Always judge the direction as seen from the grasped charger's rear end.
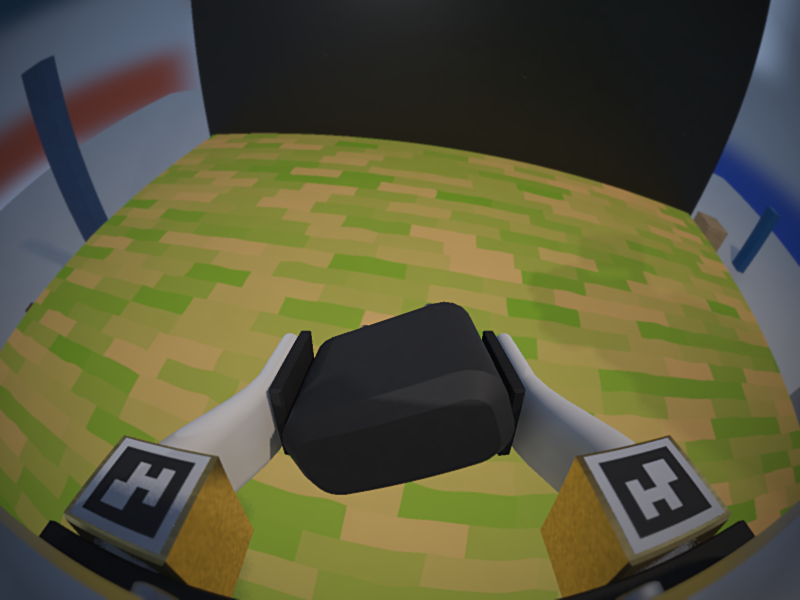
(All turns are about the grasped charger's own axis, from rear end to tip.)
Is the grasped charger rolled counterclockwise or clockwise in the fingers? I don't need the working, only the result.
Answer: counterclockwise

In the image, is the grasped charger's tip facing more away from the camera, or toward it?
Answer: away
